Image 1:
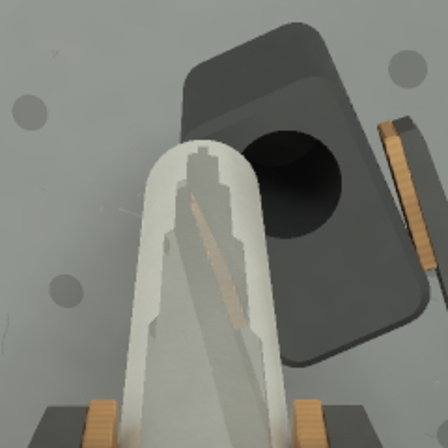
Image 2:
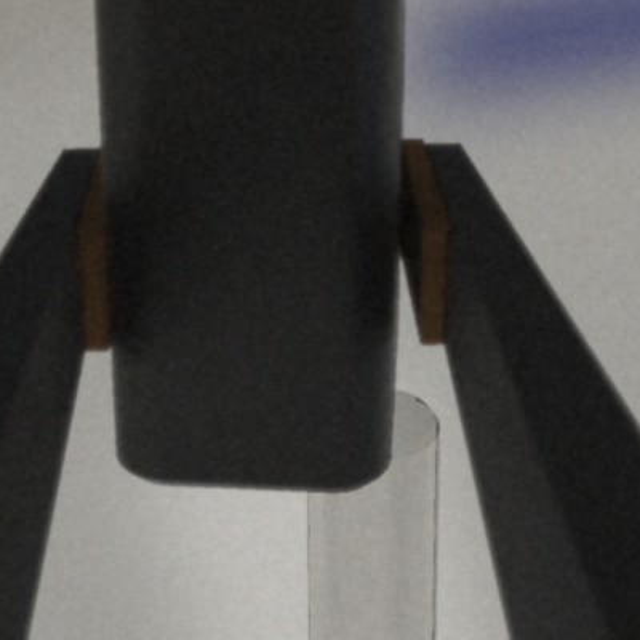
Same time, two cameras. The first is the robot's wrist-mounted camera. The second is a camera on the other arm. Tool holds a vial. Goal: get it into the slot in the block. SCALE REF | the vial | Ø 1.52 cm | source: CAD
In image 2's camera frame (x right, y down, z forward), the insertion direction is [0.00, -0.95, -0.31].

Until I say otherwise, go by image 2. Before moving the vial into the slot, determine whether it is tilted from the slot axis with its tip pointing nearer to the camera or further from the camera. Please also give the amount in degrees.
Further, 2 degrees
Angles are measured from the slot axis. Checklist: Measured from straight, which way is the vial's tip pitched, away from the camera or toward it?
The tip is pitched 2° away from the camera.
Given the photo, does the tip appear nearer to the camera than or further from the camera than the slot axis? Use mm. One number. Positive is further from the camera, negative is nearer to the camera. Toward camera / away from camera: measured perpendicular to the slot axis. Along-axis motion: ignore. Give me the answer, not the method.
5.8
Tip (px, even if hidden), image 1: [202, 193]
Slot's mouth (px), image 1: [286, 184]
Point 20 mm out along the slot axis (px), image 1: [293, 222]
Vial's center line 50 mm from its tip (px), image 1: [203, 324]
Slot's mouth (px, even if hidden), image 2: [278, 350]
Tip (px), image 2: [373, 416]
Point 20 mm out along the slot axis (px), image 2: [279, 511]
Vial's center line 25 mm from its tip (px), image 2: [372, 606]
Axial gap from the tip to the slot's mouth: 11.5 mm
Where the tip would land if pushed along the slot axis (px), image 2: [374, 325]
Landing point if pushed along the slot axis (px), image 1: [202, 172]
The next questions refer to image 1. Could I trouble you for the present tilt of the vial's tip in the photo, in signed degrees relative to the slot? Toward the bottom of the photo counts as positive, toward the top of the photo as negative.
-2°
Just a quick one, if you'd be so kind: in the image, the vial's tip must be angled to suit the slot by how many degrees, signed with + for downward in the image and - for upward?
+2°
